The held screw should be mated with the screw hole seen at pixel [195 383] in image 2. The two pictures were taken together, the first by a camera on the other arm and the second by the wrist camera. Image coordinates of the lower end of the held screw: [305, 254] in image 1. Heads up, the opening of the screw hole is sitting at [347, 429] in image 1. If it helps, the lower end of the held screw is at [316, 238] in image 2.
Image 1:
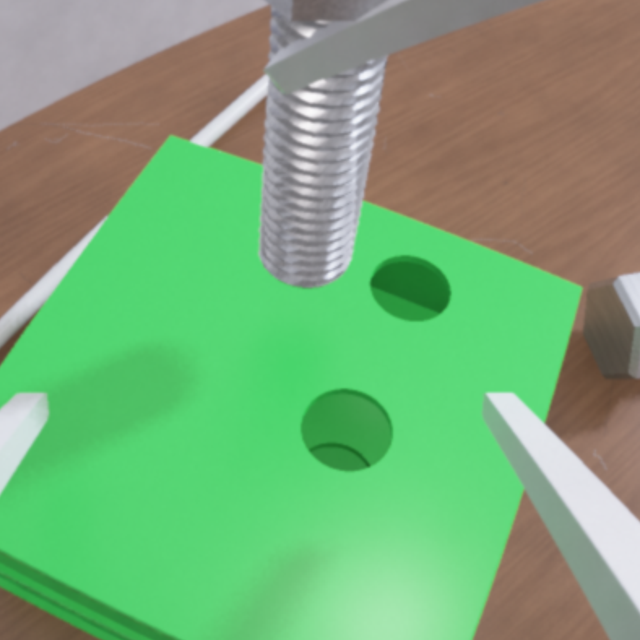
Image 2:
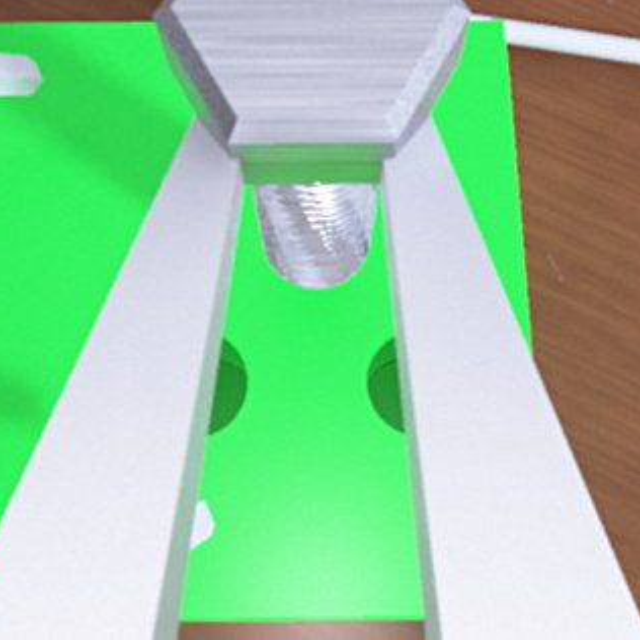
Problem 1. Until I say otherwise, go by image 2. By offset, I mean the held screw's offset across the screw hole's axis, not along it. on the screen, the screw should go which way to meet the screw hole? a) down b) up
a
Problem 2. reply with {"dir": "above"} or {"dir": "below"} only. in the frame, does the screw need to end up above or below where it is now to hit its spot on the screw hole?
{"dir": "below"}
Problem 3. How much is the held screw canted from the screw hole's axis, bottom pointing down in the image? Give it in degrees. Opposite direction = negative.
0
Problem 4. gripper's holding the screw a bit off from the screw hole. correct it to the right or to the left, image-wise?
to the left
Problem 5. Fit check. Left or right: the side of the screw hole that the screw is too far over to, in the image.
Right
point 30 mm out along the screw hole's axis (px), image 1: [366, 355]
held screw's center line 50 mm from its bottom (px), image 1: [326, 69]
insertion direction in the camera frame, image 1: [-0.04, 0.48, 0.88]
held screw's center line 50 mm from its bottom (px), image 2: [314, 130]
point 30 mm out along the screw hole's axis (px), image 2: [176, 350]
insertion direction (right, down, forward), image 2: [0.00, 0.42, 0.91]
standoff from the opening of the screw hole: 21.9 mm
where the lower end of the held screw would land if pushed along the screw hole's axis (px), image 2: [317, 271]
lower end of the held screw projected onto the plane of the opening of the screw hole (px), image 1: [298, 313]
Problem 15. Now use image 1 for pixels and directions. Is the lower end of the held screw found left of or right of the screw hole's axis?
left
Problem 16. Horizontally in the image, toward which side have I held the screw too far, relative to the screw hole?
The left.
